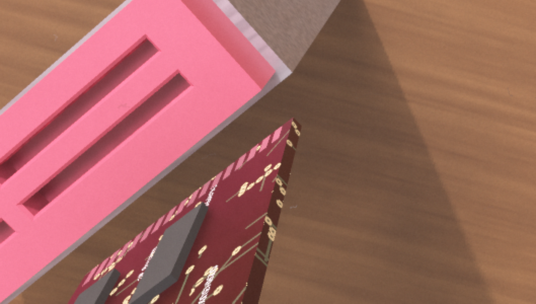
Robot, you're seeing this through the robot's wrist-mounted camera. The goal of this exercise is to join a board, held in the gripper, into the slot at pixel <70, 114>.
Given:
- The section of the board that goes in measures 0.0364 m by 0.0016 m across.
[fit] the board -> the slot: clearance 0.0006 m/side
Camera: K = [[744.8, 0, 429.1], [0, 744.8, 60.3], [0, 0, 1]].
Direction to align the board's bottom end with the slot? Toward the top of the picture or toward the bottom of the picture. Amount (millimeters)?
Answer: Up, 2.3 mm

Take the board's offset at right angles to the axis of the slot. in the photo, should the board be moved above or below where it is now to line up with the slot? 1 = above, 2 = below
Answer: 1

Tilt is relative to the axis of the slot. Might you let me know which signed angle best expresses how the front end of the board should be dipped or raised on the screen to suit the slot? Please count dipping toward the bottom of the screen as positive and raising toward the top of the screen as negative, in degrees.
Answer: +4°

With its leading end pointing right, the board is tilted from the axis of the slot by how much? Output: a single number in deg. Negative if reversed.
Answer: -4

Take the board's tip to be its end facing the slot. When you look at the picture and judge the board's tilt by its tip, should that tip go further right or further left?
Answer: The tip should go further right.

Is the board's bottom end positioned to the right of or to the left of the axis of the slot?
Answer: Right

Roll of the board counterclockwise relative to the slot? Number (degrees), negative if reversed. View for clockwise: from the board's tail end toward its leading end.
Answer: -1
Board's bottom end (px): (191,201)
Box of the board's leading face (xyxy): [86, 116, 301, 281]
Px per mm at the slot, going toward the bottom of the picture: 5.7
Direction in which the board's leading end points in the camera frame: [-0.06, -0.32, 0.94]
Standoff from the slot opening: 28.7 mm
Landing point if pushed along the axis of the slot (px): (244,127)
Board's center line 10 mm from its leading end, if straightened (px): (164,238)
